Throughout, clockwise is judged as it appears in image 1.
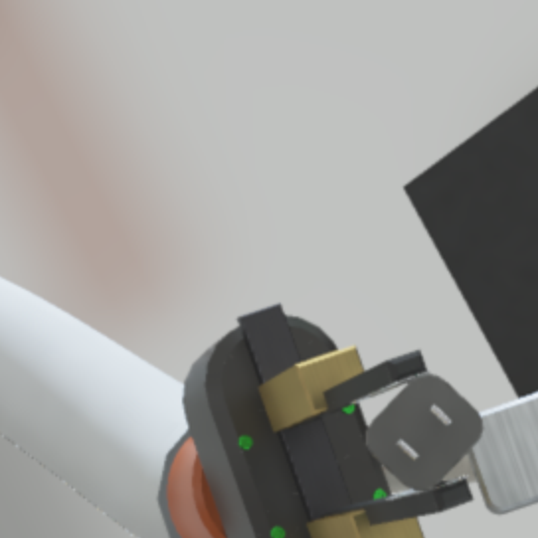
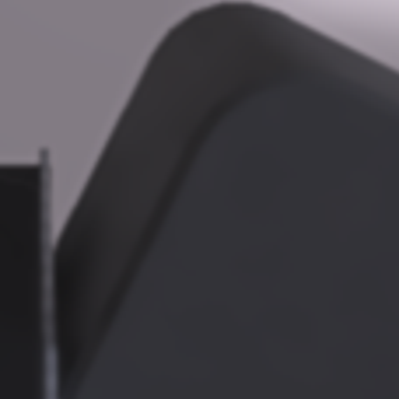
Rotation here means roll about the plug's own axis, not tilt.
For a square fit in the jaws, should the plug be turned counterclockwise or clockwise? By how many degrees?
27° clockwise
